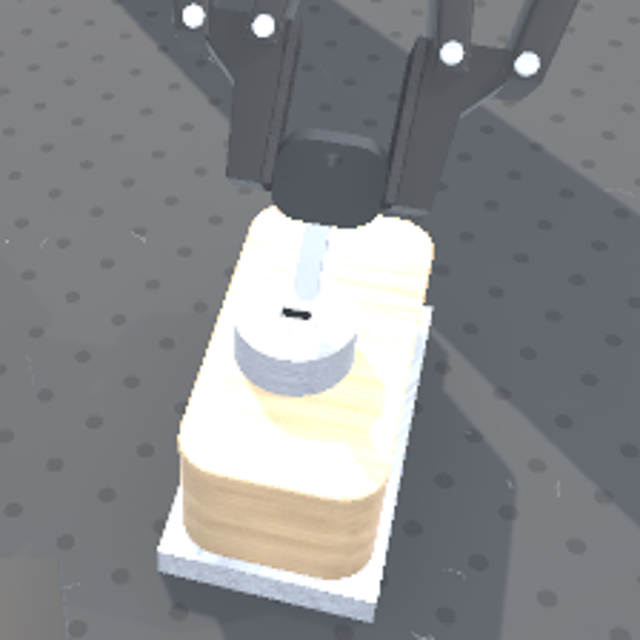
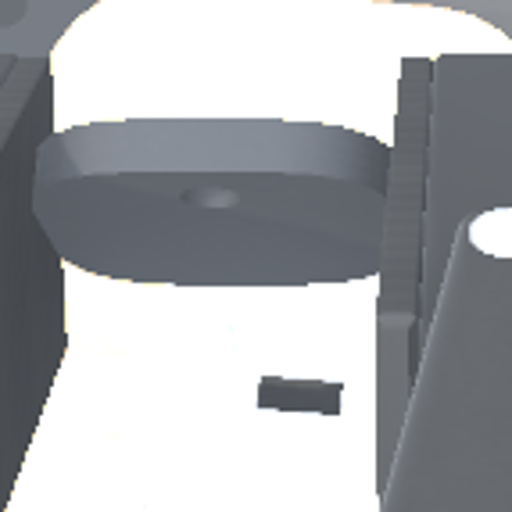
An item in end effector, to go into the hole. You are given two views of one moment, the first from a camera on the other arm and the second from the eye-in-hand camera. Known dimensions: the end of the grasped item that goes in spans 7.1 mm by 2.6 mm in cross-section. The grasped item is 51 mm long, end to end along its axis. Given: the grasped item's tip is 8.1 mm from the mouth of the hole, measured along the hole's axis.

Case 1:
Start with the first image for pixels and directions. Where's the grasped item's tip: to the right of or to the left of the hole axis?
right
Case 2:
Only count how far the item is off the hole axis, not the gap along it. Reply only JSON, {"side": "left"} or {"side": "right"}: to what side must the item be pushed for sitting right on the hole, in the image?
{"side": "left"}
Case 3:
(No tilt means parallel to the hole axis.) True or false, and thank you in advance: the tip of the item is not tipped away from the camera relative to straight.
False
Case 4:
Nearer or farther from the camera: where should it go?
farther
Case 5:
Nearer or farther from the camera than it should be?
nearer
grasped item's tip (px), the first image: (306, 297)
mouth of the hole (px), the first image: (296, 314)
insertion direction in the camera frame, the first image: [0.07, 0.65, 0.76]
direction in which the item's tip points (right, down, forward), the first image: [0.00, 0.61, 0.79]
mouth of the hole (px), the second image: (299, 395)
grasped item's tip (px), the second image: (274, 357)
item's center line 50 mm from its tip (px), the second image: (204, 149)
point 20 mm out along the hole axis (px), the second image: (298, 341)
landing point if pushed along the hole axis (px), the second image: (275, 378)
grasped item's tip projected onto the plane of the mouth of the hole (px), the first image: (304, 319)
